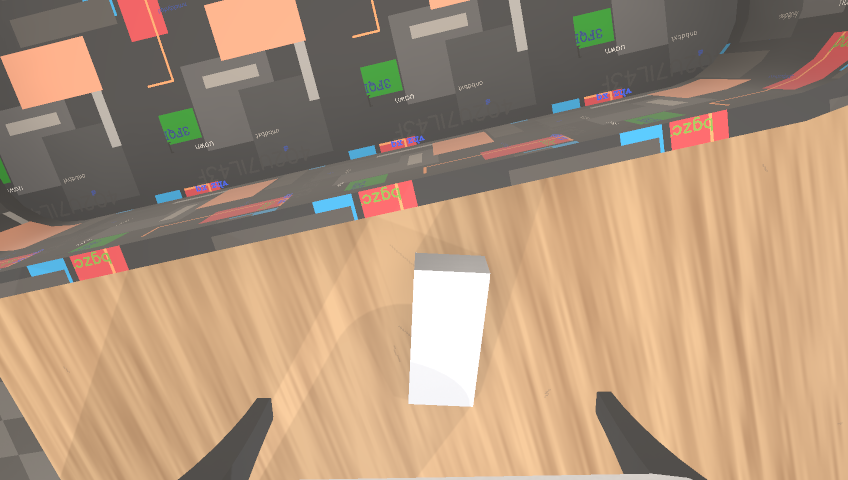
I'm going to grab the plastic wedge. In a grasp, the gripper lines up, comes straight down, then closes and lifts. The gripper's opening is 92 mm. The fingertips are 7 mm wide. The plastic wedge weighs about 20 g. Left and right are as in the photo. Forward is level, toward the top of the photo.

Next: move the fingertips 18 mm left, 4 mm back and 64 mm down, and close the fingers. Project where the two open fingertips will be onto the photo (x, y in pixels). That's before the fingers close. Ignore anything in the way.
(271, 324) and (503, 319)

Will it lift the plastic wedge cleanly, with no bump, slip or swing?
Yes.
